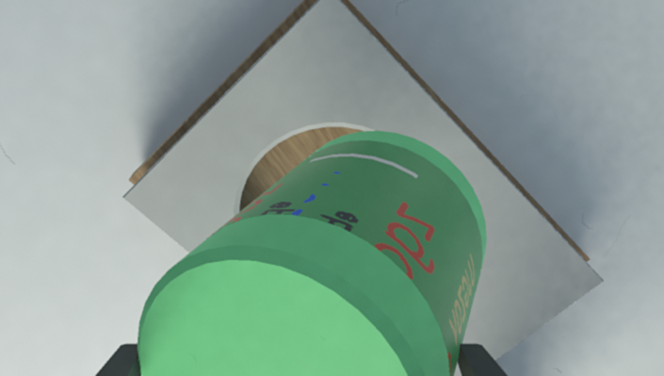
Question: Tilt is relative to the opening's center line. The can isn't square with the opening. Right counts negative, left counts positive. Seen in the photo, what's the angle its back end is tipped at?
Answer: 21°

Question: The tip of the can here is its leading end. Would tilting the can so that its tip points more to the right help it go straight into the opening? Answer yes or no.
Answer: no

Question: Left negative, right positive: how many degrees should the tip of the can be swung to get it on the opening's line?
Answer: -21°

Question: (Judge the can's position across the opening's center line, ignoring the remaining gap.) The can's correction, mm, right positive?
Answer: -16 mm

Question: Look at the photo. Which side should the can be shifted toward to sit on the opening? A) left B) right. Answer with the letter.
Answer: A

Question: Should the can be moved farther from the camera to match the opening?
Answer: Yes

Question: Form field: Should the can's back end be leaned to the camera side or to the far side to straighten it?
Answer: The back end should be leaned 7° to the far side.

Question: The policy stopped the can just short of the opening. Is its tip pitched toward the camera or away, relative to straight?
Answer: Its tip is pitched away from the camera.

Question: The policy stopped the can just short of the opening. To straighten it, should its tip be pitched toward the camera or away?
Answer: Its tip should be pitched toward the camera.
